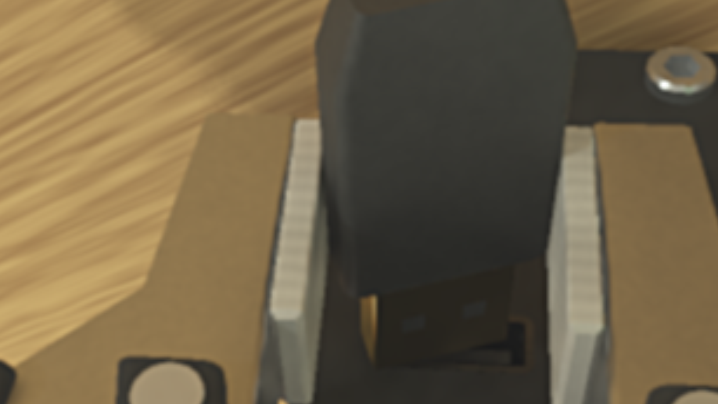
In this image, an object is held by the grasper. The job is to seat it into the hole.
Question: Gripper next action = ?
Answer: Roll the object 20 deg clockwise, as seen from its tail end. Shift the object 2 mm to the right. Then push it straight in.
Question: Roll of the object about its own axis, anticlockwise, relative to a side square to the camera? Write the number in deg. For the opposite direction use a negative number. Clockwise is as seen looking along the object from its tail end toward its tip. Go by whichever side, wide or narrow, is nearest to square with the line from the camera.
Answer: 19
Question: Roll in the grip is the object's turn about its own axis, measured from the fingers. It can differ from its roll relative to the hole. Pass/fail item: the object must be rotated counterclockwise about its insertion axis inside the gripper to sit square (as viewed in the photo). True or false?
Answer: False
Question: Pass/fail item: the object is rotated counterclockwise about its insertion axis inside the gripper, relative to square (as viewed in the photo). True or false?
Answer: True
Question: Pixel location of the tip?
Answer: [433, 336]
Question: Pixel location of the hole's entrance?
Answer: [455, 341]
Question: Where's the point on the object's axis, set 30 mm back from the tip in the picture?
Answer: [443, 81]
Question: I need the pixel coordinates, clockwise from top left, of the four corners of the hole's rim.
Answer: [387, 316], [525, 322], [526, 367], [384, 360]
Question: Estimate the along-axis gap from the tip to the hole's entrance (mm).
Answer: 1 mm
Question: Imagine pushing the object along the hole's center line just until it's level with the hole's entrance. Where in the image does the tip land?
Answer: [433, 342]
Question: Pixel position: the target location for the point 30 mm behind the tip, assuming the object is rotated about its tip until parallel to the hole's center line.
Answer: [444, 86]
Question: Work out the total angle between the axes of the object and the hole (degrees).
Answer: 1 deg
